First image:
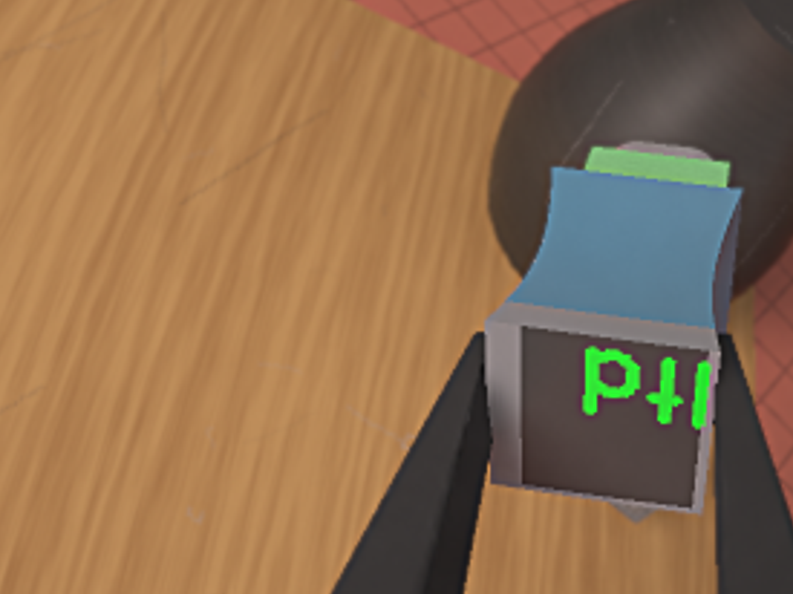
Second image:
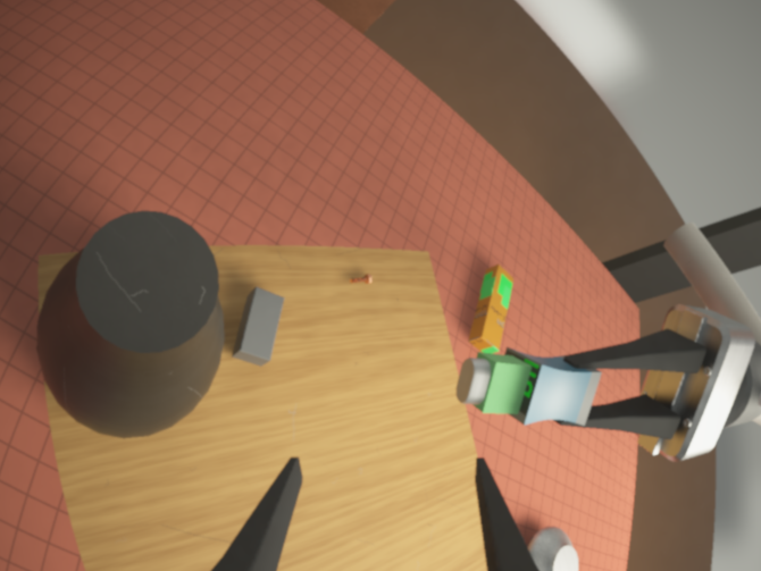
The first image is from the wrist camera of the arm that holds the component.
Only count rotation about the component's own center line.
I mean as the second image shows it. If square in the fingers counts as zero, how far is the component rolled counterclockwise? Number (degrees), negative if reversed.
+5.1
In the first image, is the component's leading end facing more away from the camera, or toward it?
away
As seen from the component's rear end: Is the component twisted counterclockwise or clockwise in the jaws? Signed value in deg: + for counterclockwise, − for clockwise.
-5.1
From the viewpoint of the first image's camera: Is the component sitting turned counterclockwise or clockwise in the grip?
clockwise
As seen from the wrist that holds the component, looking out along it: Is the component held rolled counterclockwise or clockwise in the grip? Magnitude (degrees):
5.1 degrees clockwise
